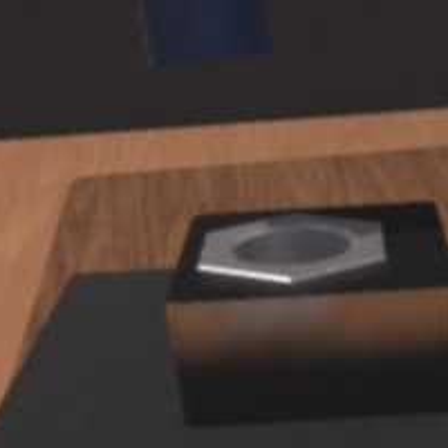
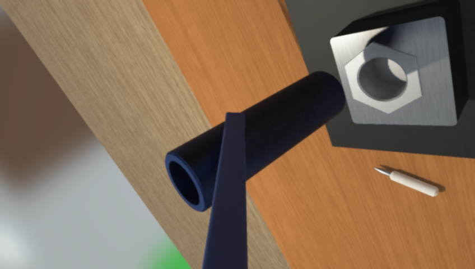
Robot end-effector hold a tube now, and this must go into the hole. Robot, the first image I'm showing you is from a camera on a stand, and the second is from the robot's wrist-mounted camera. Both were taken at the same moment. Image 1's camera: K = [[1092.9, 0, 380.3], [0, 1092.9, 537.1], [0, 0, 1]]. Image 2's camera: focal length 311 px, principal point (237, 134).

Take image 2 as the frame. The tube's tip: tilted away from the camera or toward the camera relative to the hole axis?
Away
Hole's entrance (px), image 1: (292, 243)
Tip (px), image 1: (212, 59)
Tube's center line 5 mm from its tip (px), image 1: (208, 38)
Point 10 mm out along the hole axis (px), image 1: (289, 206)
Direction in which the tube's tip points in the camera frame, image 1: [0.12, 0.90, 0.42]
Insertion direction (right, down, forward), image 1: [0.04, 0.84, 0.55]
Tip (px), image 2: (323, 94)
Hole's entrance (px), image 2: (380, 80)
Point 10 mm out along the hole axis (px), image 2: (375, 86)
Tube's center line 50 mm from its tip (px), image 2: (272, 127)
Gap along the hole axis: 45.1 mm
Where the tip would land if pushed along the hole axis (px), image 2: (353, 64)
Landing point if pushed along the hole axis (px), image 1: (232, 230)
